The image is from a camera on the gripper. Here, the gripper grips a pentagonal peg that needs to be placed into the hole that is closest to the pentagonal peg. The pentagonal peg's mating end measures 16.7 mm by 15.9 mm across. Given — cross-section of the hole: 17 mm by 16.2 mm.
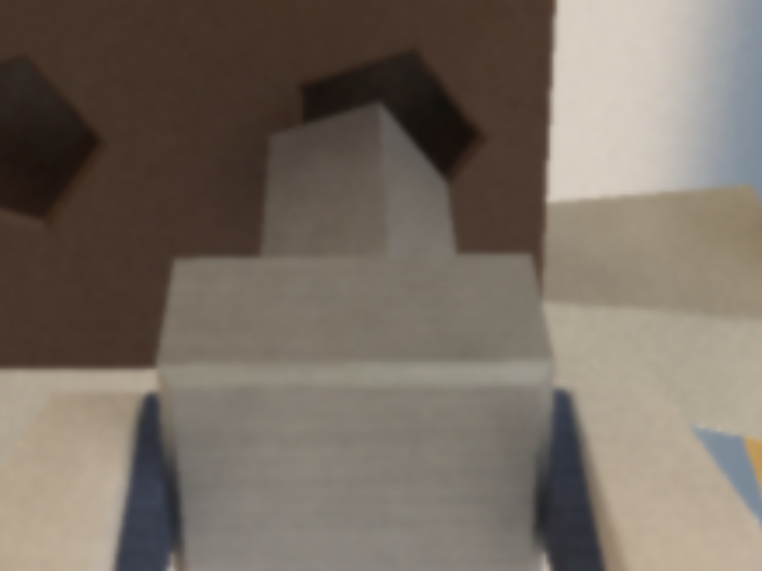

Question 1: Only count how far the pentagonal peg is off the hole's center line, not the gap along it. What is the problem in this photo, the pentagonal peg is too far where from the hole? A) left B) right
A
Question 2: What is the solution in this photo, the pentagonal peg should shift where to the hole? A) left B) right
B
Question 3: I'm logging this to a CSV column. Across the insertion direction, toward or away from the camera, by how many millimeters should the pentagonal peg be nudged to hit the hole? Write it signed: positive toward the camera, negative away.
3
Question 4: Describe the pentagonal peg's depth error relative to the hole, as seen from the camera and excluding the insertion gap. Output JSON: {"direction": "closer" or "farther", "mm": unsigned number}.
{"direction": "farther", "mm": 3}
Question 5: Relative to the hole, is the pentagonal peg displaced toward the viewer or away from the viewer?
Away from the viewer
